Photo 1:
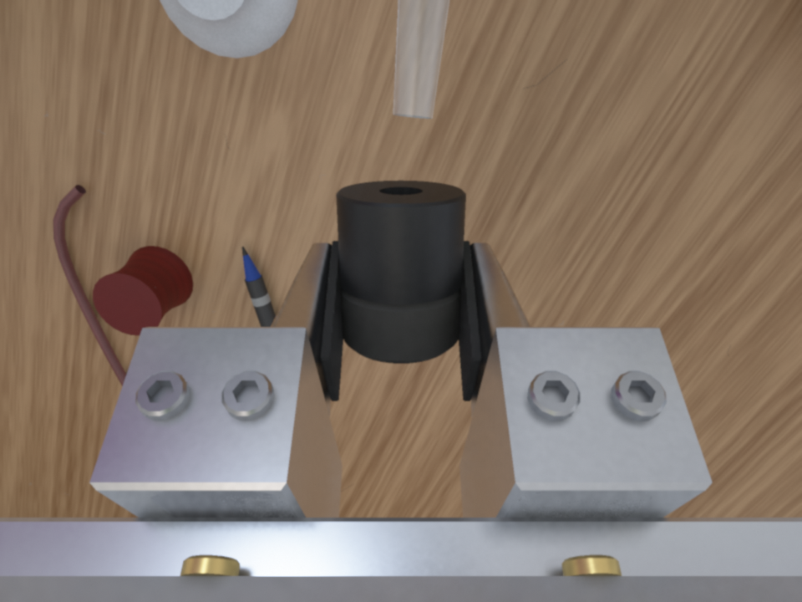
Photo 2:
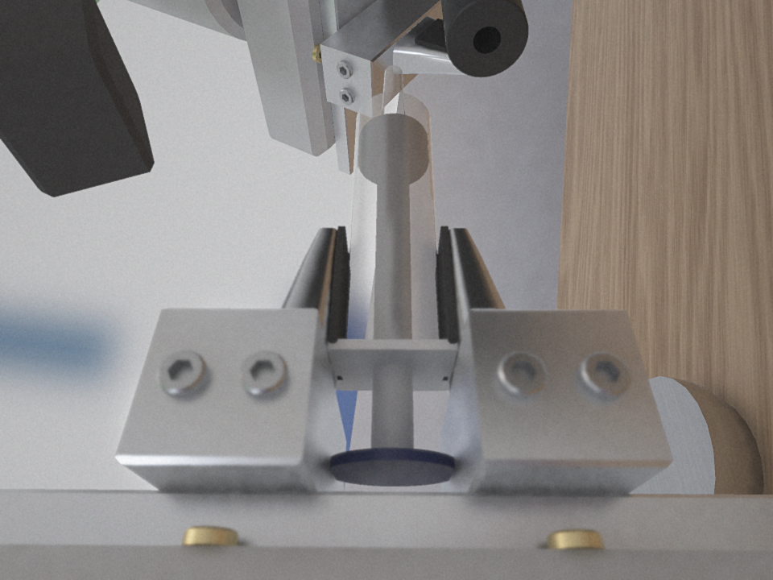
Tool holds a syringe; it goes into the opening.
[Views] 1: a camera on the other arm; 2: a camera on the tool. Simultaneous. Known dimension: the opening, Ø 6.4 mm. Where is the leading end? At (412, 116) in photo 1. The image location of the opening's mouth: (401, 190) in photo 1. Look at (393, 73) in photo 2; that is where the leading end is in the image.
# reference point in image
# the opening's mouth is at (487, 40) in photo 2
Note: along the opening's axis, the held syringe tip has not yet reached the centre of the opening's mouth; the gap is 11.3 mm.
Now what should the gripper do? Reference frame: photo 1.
Swing the syringe's tail end 5.2° left, pivoting on its leading end. Shift the syringe 1.3 mm left and 21.6 mm away from the camera. Then push it straight in.
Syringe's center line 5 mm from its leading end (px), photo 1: (418, 60)
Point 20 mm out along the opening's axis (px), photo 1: (401, 35)
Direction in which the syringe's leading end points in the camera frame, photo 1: [-0.09, 0.91, 0.40]
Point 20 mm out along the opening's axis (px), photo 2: (497, 90)
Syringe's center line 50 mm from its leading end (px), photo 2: (392, 261)
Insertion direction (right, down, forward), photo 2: [0.01, -0.82, 0.57]
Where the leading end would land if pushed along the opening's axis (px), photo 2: (393, 45)
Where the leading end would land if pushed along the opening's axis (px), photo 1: (411, 228)
